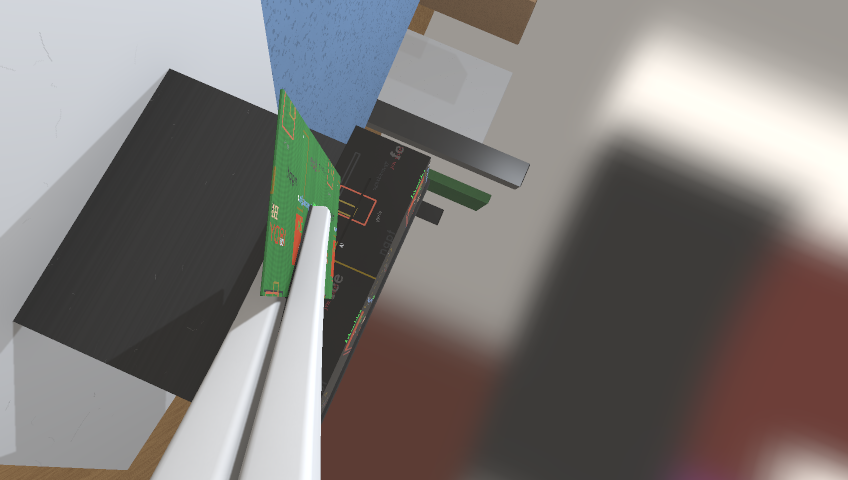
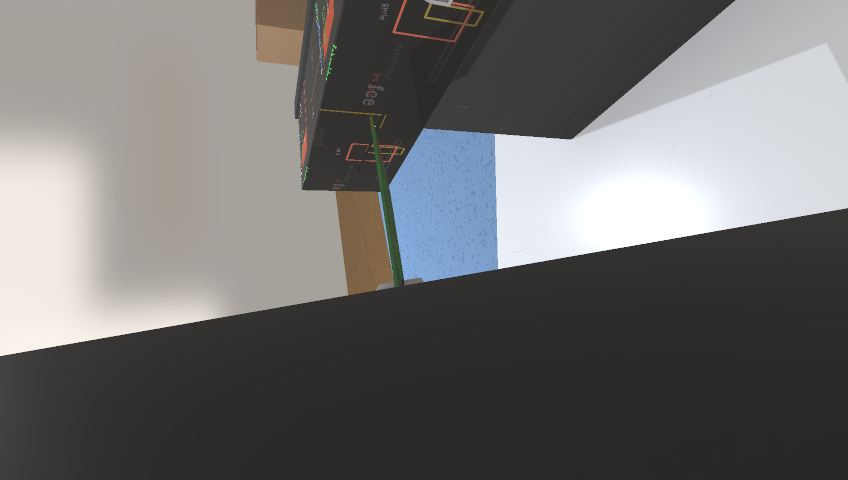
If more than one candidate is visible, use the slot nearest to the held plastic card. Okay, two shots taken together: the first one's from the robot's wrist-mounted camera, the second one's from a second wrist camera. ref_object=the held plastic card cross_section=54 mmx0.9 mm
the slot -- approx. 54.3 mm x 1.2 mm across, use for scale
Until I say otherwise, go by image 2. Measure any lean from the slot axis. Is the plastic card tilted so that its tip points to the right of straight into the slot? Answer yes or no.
no
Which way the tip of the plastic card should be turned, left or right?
It should be turned to the right.
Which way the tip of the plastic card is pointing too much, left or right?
It points too much to the left.
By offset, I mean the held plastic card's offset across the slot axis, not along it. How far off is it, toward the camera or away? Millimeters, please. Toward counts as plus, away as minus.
+7 mm
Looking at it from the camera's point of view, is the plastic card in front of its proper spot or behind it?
front
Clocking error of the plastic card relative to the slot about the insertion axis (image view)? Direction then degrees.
CCW 21 deg
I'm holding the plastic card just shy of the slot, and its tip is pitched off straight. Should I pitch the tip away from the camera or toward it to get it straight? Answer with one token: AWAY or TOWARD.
TOWARD
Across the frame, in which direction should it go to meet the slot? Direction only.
left
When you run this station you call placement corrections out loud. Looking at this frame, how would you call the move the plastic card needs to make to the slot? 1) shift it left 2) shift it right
1
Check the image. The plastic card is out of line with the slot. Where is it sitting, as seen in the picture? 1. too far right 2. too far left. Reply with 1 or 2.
1
